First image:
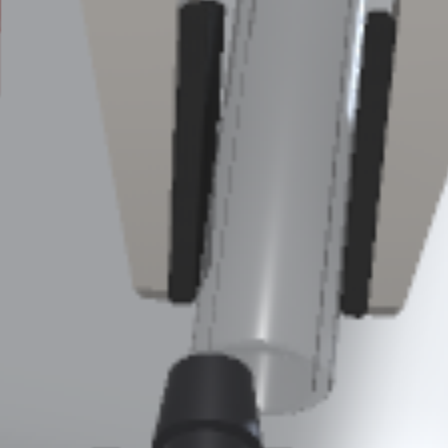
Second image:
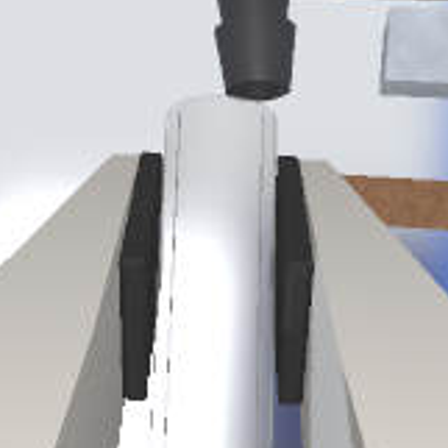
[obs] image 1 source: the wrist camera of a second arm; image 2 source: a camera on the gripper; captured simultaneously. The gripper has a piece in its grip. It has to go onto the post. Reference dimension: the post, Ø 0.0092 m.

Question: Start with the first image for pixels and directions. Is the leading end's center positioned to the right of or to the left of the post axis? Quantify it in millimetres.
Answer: Right, 4.2 mm
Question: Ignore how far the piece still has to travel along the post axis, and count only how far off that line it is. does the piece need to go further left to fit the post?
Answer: yes
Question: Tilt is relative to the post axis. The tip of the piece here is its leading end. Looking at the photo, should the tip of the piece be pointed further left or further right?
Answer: It should be pointed further right.
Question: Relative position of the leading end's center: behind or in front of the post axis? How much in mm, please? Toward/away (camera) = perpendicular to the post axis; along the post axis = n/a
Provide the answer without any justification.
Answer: Behind, 2.9 mm
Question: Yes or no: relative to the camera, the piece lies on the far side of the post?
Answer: Yes
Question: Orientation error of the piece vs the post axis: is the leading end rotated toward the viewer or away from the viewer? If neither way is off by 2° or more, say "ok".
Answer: Away
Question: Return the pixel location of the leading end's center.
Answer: (260, 381)
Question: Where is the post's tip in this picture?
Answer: (210, 378)
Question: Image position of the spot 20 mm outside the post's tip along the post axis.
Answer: (218, 194)
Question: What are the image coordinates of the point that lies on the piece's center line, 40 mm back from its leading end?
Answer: (300, 14)
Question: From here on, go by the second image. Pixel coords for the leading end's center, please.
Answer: (221, 117)
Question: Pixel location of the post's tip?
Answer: (258, 91)
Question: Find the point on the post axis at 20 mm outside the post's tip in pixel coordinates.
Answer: (267, 270)
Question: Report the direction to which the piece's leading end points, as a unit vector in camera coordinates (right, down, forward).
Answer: [0.03, -0.96, 0.28]
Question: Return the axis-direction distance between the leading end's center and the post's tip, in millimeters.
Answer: 1.9 mm
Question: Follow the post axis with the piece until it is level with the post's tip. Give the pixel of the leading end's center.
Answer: (220, 101)
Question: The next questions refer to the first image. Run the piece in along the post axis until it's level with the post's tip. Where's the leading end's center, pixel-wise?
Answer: (259, 400)
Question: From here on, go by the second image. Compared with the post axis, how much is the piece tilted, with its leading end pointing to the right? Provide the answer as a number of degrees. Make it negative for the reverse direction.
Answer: 4
